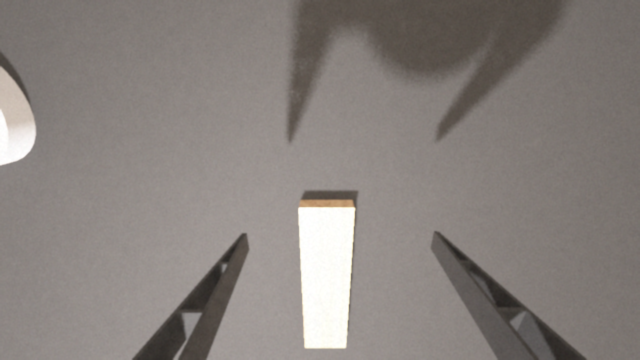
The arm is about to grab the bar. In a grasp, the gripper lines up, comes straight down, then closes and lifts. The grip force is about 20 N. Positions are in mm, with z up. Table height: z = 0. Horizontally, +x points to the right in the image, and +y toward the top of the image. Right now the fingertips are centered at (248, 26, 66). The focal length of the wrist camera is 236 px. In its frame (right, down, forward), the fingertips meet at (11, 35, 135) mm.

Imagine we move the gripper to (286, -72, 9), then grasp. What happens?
A finger hits the bar on the way in.

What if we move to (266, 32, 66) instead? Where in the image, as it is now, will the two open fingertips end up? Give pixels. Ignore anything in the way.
(279, 231) and (467, 229)

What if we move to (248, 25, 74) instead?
(244, 251) and (438, 250)
